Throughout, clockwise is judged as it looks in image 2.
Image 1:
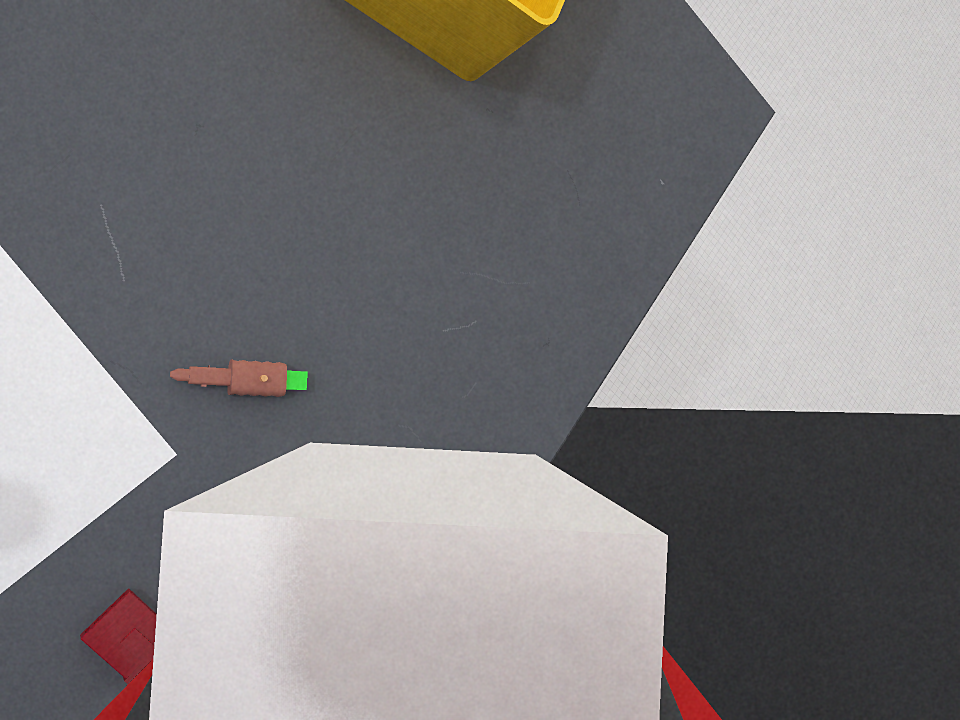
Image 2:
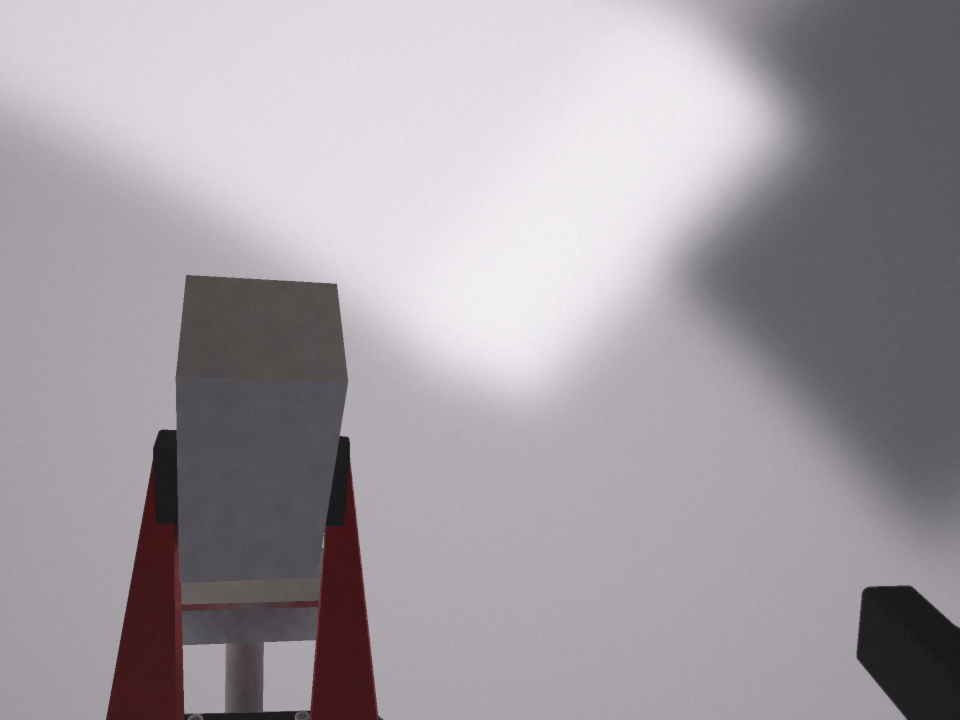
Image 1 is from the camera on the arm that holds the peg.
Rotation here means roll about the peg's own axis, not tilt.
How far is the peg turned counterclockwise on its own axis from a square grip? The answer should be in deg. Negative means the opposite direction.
4
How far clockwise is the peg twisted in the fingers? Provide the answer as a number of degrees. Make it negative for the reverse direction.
-4
